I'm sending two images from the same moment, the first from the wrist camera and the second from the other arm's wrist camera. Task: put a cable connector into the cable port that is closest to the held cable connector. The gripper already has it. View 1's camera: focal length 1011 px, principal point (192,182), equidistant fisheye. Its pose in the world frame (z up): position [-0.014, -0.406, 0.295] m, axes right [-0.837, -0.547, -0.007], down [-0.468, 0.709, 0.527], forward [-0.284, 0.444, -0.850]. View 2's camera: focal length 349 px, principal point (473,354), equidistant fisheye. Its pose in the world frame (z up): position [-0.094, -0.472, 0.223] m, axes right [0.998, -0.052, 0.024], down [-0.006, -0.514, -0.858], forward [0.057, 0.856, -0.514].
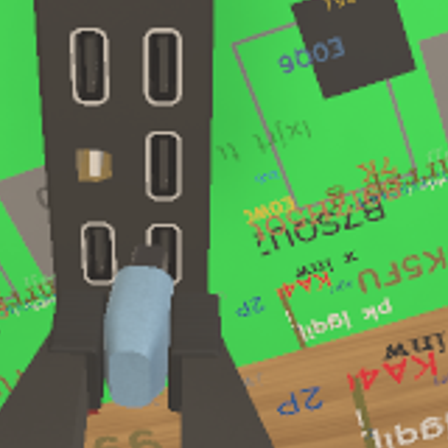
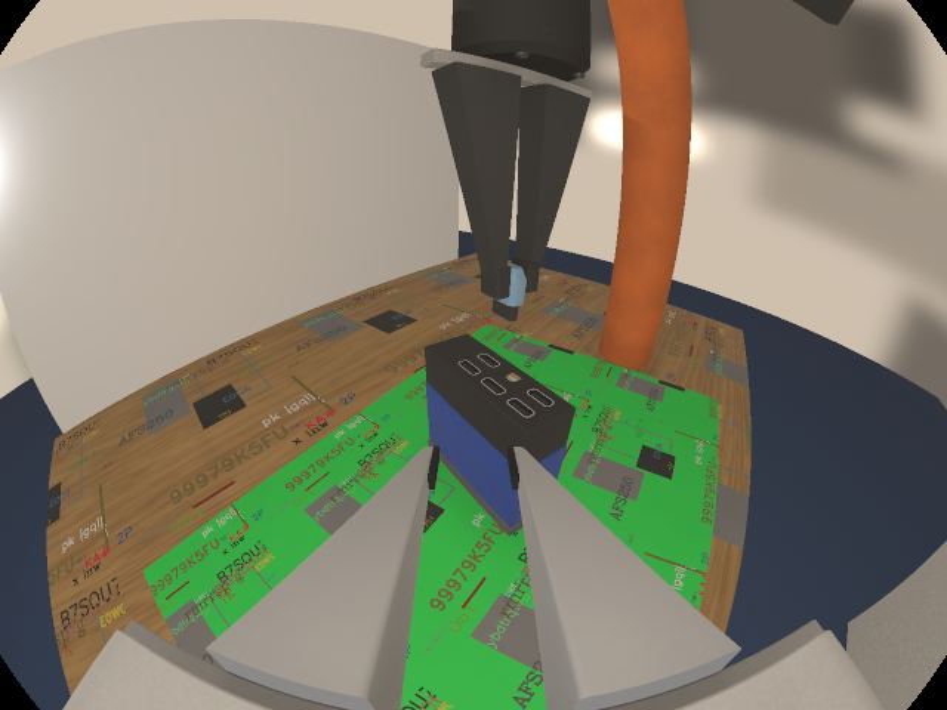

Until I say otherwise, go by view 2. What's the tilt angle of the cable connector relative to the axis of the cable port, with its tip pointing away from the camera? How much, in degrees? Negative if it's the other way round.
-3

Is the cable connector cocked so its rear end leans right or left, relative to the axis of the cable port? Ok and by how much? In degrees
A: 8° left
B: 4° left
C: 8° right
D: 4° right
D

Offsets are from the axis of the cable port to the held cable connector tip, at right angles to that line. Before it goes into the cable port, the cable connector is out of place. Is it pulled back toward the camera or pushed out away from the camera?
Pulled back

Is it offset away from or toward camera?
Toward
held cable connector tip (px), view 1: (150,279)
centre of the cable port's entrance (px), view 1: (163,166)
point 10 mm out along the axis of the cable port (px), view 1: (162,190)
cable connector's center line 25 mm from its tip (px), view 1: (131,371)
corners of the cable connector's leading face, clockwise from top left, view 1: (134,242), (166,244), (166,314), (135,311)
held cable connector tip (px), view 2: (504,315)
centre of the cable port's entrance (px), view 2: (493,385)
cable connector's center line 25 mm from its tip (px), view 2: (510,269)
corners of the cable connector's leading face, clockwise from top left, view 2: (490,311), (498,309), (518,320), (509,322)
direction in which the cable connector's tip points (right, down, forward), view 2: [-0.09, 0.88, 0.47]
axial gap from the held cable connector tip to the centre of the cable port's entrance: 47.1 mm
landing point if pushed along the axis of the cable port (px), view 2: (498,388)
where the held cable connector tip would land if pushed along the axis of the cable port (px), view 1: (159,150)
